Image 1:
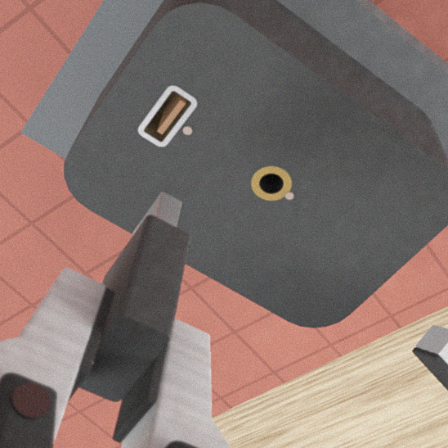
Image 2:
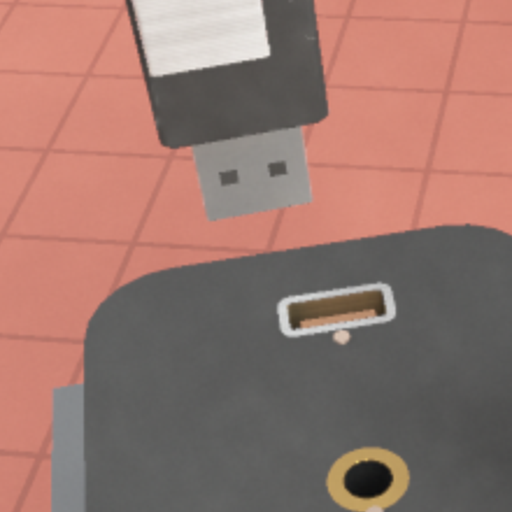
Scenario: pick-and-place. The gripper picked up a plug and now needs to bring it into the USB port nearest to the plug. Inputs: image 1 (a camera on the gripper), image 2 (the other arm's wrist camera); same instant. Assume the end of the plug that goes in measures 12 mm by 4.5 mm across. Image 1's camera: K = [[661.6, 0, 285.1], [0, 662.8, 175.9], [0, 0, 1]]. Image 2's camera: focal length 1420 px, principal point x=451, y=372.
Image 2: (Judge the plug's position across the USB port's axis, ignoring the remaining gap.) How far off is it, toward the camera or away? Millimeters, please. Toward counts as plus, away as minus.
+6.3 mm
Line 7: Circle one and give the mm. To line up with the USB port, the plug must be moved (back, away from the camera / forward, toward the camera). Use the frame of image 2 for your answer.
Back, away from the camera, 6.3 mm
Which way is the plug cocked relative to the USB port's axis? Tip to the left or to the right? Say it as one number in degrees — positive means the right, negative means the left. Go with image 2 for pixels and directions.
0
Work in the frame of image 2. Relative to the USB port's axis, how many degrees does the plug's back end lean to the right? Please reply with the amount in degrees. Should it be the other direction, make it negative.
0
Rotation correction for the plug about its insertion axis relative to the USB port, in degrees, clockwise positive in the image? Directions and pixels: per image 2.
+3
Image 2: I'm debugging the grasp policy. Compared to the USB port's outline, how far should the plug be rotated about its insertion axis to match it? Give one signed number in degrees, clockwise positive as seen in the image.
3°
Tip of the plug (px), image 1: x=157, y=217
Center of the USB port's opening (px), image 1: x=167, y=116
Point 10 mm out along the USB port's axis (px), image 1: x=160, y=138
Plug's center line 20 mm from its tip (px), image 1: x=138, y=285
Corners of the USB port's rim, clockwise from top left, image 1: x=172, y=89, x=192, y=102, x=161, y=143, x=142, y=131
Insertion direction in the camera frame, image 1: [-0.01, -0.52, 0.85]
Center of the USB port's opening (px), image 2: x=336, y=309
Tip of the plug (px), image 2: x=258, y=201
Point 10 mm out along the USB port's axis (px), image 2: x=328, y=251
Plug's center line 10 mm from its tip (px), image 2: x=244, y=128
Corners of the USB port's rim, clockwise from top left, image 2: x=286, y=304, x=382, y=288, x=387, y=315, x=290, y=331
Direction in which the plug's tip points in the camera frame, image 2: [0.05, 0.68, 0.73]
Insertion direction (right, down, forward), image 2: [0.05, 0.68, 0.73]
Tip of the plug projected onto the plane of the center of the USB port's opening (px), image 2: x=286, y=353
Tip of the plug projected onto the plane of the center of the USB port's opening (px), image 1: x=174, y=154
